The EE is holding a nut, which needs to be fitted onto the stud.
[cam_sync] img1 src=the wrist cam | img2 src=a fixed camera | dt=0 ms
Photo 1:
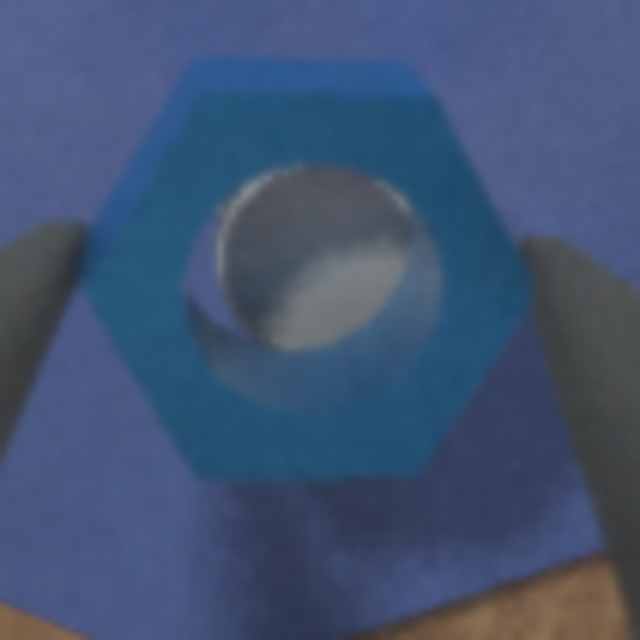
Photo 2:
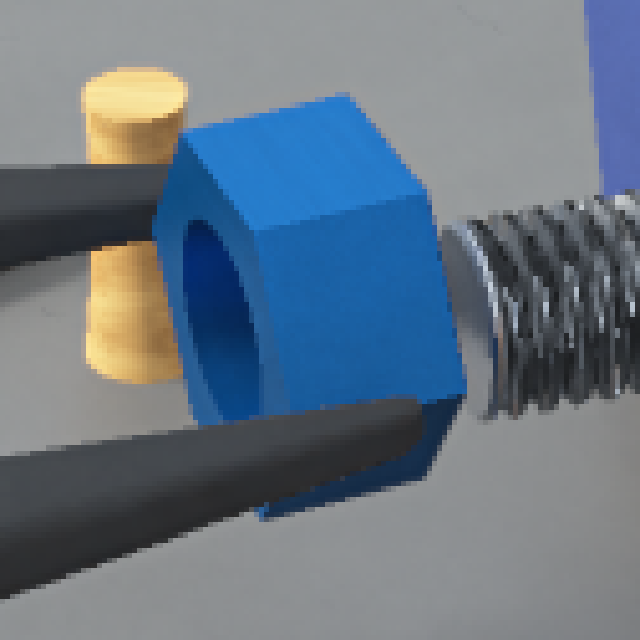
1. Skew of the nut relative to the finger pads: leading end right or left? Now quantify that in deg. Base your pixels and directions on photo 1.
6° left
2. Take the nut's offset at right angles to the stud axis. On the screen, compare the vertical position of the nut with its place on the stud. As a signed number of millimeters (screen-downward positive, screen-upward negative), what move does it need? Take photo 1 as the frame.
+3.8 mm
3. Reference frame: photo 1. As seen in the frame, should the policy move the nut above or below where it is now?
Below
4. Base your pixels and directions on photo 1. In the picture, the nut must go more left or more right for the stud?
More right
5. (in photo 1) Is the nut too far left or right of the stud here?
left
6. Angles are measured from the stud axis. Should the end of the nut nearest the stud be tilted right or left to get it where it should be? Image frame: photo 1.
right
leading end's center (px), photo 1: [294, 238]
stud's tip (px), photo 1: [320, 261]
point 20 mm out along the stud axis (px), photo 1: [319, 324]
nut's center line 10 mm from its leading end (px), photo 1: [305, 268]
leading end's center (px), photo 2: [389, 286]
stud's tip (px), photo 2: [461, 322]
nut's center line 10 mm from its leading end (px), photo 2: [291, 310]
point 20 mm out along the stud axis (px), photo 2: [258, 357]
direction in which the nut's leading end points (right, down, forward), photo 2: [0.93, -0.23, 0.30]
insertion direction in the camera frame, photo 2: [0.96, -0.16, 0.22]
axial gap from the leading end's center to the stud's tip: 6.4 mm
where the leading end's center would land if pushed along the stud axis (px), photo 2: [454, 275]
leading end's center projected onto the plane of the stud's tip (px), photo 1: [295, 220]
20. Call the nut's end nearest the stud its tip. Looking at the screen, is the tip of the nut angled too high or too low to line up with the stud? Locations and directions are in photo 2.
Too high
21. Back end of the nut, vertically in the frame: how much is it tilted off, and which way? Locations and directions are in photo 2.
4°, down
